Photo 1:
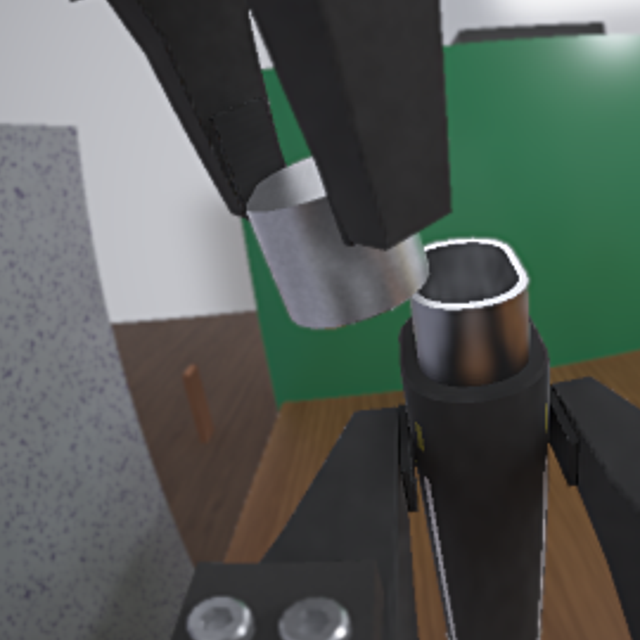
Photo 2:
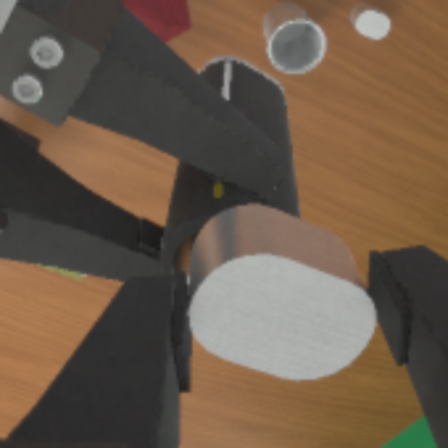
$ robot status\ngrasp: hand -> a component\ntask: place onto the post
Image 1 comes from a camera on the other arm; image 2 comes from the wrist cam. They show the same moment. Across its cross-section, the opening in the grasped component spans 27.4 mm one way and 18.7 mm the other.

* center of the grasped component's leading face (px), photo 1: (357,276)
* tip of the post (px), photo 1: (463,269)
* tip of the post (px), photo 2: (232,315)
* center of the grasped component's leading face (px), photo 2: (272,266)
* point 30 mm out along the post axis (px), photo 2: (226,443)
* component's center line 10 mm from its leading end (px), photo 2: (279,298)
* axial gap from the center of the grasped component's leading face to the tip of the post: 1.9 mm
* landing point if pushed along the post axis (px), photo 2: (272,259)
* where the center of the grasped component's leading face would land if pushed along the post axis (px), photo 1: (359,287)
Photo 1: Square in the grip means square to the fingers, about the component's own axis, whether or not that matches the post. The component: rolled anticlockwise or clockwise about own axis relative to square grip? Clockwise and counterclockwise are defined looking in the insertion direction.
clockwise
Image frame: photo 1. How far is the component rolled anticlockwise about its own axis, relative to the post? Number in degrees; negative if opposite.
6
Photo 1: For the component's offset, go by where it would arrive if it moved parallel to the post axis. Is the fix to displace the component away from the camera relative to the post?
Yes
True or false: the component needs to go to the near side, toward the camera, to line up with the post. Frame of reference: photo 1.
False
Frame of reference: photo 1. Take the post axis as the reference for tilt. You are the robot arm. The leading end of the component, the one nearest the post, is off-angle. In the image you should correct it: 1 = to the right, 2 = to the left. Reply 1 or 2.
2
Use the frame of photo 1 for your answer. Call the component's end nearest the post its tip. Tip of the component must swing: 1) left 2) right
1
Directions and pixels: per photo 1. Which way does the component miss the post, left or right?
left
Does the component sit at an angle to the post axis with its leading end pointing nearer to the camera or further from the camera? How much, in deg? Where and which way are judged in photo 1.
1 degree further
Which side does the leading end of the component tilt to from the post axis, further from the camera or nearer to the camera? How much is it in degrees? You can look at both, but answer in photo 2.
9 degrees further
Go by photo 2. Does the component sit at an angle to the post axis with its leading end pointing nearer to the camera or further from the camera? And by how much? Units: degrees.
9 degrees further
